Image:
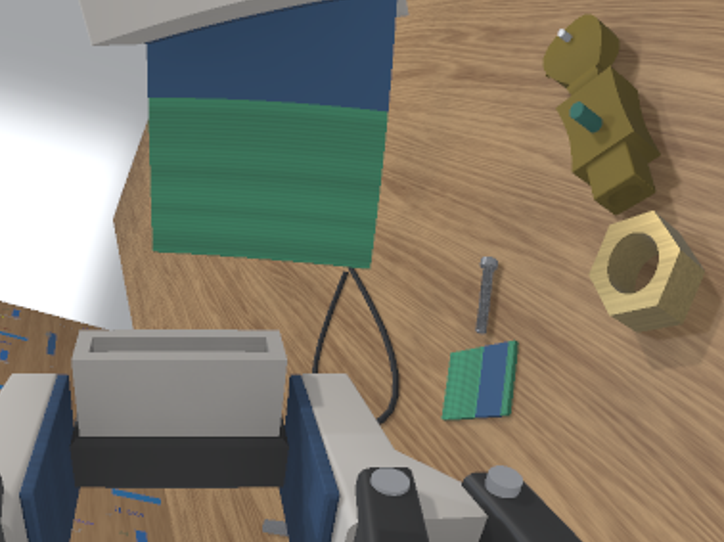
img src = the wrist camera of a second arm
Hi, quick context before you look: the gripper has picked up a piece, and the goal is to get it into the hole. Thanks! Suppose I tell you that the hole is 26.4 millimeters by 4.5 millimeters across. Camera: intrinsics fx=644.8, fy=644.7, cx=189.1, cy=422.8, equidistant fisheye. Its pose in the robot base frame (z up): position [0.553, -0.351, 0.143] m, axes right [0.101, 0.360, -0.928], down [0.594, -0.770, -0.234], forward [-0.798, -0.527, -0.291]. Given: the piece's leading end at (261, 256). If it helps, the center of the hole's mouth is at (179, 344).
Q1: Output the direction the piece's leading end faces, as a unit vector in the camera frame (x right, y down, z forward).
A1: [0.01, 0.79, 0.61]
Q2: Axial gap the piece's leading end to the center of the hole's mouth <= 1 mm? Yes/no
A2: No
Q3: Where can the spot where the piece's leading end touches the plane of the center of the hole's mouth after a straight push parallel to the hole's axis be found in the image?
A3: (250, 409)
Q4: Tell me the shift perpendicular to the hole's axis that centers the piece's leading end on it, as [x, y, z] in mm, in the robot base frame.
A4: [-17.5, -2.6, 7.0]
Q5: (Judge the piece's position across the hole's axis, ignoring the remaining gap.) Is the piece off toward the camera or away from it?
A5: toward
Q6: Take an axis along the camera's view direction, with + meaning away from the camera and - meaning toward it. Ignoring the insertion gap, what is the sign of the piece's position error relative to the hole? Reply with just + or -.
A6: -
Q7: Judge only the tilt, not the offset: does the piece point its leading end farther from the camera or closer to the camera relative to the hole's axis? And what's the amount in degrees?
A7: Farther, 1°
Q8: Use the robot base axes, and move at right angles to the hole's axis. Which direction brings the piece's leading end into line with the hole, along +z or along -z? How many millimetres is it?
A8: +z, 7.0 mm
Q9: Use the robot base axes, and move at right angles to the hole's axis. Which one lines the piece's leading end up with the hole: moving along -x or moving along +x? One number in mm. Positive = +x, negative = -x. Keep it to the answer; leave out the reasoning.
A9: -17.5
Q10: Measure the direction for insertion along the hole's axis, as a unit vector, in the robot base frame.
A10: [0.00, -0.94, -0.35]
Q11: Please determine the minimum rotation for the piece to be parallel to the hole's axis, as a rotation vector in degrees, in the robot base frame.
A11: [-1, 0, 1]
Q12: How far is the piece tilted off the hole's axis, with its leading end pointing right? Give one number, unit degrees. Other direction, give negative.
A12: 1
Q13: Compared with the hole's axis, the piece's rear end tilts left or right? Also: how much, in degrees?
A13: Left, 1°
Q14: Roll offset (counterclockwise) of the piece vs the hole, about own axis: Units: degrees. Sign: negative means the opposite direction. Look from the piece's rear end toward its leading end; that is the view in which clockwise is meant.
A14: -11
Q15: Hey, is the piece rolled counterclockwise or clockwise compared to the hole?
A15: Clockwise
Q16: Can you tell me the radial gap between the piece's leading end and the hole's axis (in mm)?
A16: 19.1 mm
